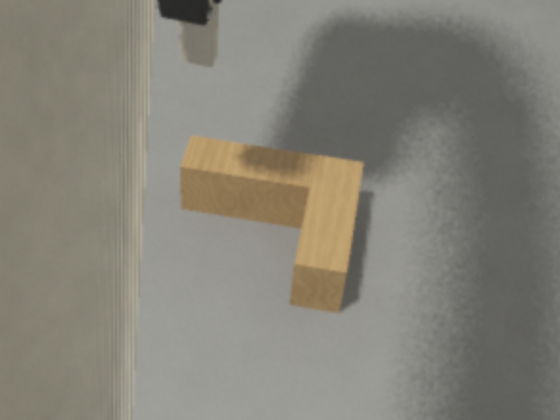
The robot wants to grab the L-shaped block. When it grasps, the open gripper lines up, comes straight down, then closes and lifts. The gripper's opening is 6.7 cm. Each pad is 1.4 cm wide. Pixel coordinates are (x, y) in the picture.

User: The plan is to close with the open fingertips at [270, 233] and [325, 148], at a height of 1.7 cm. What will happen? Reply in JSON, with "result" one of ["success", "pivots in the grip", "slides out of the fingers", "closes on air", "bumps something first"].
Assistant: {"result": "success"}
